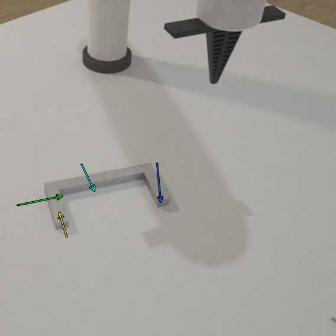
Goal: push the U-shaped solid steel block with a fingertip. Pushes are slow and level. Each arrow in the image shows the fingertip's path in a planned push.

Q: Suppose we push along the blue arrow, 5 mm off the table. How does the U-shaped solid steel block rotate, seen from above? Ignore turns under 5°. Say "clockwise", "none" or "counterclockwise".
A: clockwise

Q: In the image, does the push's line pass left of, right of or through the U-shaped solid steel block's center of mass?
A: Right of it

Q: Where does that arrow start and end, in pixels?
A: From (157, 163) to (160, 201)
